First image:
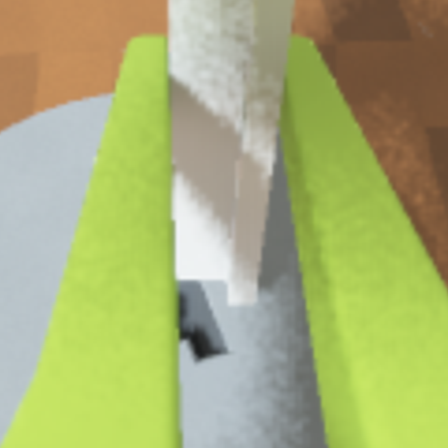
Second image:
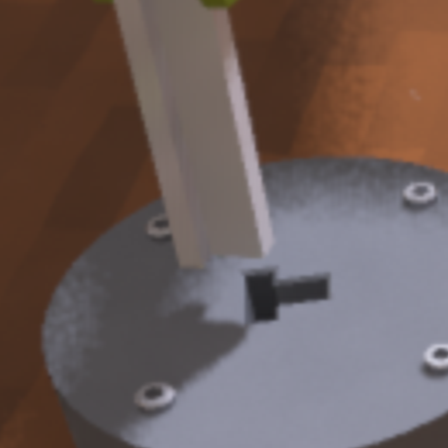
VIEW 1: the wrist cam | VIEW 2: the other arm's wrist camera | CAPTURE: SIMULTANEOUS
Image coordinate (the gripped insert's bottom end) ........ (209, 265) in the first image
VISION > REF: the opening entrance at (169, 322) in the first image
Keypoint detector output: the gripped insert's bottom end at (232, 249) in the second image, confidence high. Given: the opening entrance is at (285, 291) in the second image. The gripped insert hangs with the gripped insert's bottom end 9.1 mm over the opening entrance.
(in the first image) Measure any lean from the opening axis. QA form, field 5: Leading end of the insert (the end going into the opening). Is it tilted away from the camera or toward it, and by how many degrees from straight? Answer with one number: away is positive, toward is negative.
3°
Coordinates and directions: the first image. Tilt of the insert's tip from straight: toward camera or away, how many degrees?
Away, 3°
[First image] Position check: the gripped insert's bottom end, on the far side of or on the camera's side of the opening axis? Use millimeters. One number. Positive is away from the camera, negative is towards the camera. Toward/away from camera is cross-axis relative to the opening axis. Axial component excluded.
+3.4
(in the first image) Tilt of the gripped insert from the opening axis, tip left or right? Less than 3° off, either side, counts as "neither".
neither
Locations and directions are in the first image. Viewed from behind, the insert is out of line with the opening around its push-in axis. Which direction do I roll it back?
Counterclockwise
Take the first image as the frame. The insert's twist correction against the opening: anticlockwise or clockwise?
The twist correction is anticlockwise.
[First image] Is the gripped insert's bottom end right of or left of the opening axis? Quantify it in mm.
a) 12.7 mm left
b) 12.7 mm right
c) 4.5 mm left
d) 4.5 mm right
d
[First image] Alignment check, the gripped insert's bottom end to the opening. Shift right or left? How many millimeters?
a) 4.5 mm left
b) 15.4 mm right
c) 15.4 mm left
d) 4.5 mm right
a
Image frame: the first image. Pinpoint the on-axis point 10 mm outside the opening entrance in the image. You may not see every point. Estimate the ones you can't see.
(170, 284)
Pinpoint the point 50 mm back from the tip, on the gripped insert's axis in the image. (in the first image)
(225, 33)
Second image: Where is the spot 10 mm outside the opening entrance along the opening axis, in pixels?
(271, 232)
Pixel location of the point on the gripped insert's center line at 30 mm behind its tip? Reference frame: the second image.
(186, 44)
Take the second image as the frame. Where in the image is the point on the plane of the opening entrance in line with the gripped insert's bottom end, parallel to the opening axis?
(245, 302)
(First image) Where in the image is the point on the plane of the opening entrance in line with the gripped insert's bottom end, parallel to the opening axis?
(206, 299)
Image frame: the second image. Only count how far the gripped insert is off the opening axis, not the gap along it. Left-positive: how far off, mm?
5.7 mm
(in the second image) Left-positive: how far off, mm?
5.7 mm
